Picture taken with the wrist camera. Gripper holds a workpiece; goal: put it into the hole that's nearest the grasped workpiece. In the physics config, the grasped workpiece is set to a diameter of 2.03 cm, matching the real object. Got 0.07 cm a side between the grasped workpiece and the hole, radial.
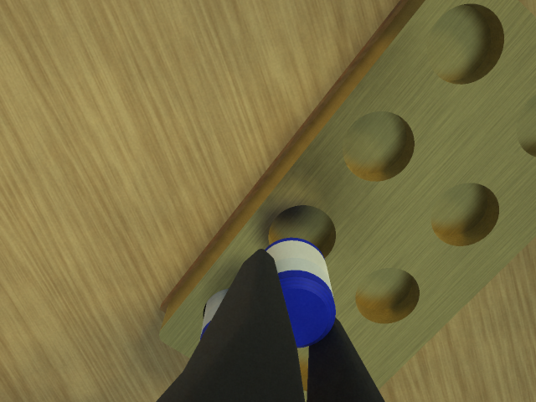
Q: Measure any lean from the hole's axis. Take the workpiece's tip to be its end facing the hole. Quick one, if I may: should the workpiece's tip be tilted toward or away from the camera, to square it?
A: Toward

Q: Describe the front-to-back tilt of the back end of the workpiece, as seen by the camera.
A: Leaning toward the camera

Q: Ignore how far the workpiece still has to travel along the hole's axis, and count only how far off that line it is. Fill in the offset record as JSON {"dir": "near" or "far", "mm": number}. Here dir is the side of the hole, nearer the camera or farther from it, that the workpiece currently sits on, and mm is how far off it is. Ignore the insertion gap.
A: {"dir": "far", "mm": 3.3}

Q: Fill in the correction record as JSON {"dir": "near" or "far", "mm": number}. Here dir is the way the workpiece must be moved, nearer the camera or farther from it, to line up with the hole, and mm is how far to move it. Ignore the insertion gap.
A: {"dir": "near", "mm": 3.3}

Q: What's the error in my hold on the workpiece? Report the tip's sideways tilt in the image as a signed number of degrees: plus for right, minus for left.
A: 2°

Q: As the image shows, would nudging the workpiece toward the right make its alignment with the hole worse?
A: No
